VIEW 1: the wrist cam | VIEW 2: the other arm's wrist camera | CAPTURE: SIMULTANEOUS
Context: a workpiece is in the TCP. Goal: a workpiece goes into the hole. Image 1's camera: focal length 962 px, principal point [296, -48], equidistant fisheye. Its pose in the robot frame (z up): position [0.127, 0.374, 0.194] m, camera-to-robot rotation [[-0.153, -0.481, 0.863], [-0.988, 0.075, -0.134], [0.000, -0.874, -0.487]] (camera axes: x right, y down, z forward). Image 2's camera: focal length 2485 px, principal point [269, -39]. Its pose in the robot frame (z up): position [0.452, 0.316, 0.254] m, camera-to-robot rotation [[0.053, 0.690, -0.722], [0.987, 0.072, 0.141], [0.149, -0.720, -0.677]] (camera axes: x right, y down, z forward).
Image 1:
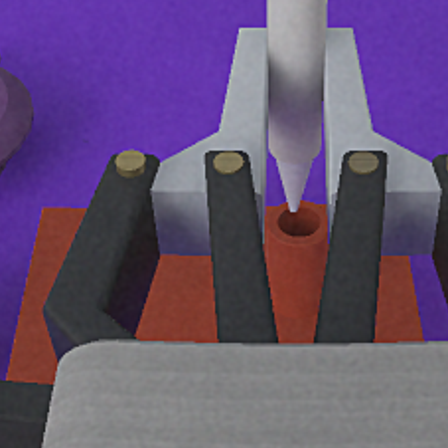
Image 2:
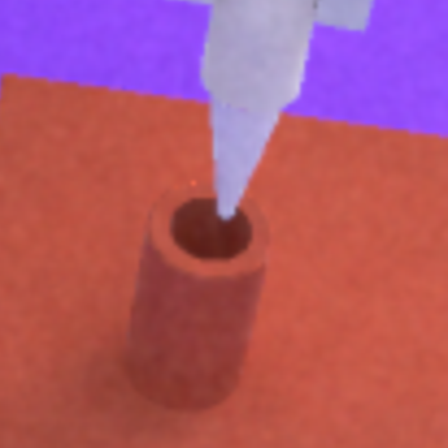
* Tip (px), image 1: [293, 209]
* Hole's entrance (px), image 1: [299, 221]
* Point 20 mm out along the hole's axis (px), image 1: [299, 152]
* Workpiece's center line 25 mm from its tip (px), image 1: [295, 126]
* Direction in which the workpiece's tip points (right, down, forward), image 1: [-0.01, 0.83, 0.56]
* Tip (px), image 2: [225, 212]
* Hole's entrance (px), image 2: [210, 229]
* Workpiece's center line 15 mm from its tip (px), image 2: [244, 111]
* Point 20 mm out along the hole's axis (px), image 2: [236, 107]
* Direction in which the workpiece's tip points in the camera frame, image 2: [-0.14, 0.78, 0.61]
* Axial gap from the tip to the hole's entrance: 3.5 mm
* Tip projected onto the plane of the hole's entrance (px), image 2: [221, 232]
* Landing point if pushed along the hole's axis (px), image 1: [293, 220]
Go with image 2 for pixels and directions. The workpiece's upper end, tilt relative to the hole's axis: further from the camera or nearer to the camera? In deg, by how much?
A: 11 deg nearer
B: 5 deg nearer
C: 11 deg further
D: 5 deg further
D
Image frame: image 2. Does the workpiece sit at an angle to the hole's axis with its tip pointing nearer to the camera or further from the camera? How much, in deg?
5 deg nearer
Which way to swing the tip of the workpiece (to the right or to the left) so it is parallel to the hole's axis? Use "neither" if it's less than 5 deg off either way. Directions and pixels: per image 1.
neither
